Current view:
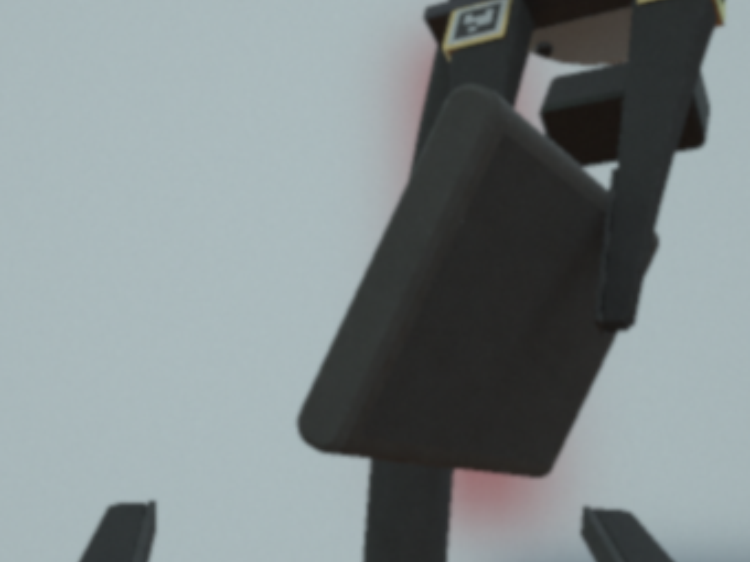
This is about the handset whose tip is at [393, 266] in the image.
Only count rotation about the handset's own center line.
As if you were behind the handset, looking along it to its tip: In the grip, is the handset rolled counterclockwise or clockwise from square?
Counterclockwise
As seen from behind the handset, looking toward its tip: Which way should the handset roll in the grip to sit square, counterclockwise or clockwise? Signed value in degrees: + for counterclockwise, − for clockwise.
-30
